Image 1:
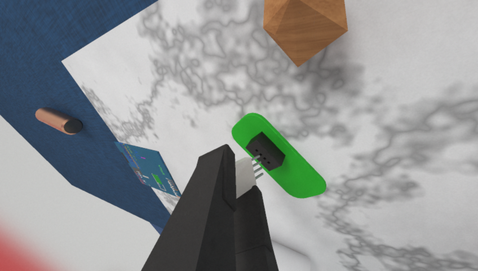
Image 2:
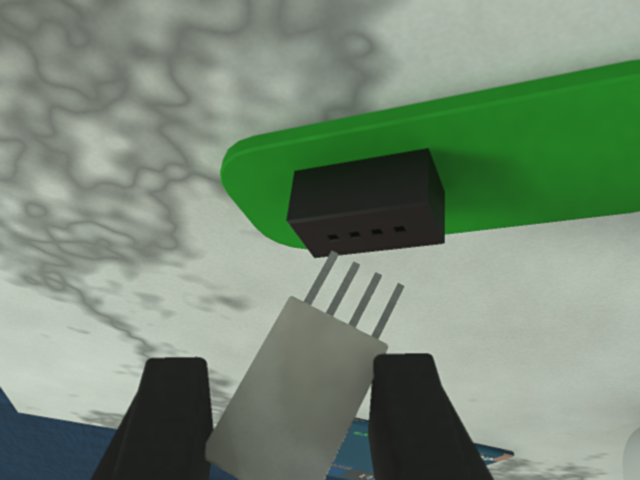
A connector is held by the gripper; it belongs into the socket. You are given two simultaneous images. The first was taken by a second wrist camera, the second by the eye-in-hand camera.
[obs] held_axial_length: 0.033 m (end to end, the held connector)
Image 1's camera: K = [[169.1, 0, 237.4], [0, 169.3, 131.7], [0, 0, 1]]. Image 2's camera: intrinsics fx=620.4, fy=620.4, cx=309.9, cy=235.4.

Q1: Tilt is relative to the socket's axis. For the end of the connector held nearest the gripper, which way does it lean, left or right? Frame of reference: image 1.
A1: left

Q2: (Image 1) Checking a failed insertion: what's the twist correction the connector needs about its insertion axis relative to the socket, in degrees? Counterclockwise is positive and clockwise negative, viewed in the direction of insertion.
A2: 23.5°

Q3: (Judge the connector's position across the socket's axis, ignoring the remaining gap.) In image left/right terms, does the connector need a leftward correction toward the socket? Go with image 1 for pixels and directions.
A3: Yes

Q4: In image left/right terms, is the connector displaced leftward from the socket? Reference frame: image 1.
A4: No

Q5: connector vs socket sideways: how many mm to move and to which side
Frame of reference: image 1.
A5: 1.2 mm, left

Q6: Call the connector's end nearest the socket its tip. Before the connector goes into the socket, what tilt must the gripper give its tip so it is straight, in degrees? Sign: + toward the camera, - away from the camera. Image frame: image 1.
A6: +10.1°
